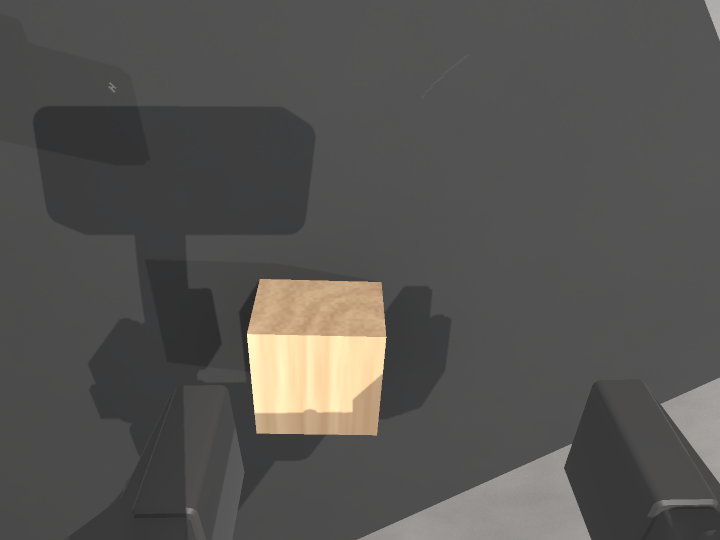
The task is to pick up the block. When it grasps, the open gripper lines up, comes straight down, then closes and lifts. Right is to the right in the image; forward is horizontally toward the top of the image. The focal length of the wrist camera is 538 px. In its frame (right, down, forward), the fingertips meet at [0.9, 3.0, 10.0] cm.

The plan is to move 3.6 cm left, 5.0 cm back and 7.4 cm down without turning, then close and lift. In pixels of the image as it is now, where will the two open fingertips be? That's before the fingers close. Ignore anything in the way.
[189, 356] and [369, 353]

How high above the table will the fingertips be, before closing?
1.2 cm

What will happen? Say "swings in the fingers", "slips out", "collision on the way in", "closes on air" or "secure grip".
collision on the way in
